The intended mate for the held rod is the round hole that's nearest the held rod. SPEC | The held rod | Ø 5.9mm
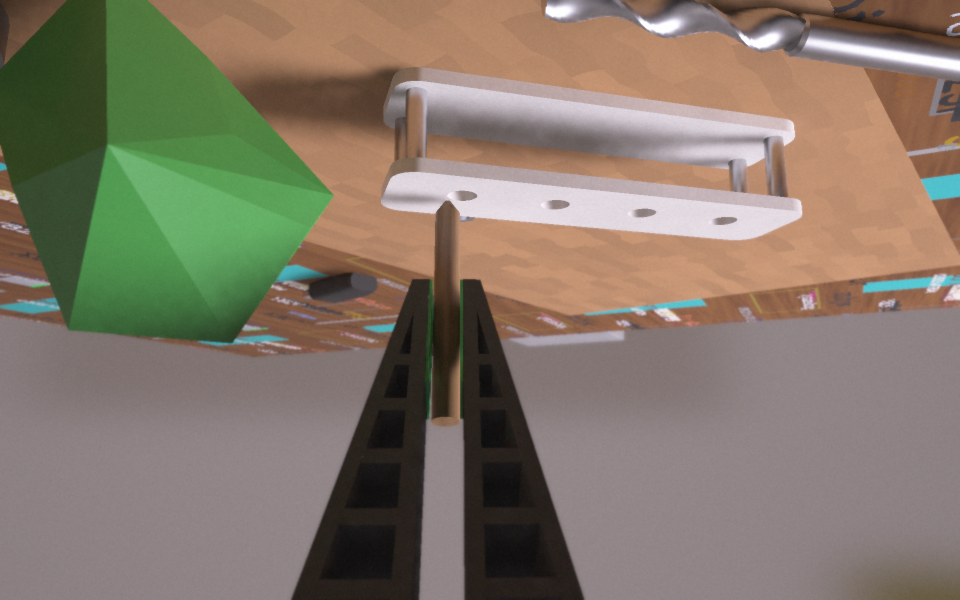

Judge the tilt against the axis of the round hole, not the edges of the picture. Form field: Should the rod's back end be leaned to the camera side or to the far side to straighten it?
The back end should be leaned 17° to the far side.
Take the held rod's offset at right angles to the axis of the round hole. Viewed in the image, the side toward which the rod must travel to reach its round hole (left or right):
Right
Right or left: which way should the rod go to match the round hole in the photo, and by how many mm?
Right, 3.5 mm
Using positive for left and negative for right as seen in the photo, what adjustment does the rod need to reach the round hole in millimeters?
-3.5 mm
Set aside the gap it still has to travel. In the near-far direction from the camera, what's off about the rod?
It's too far from the camera.
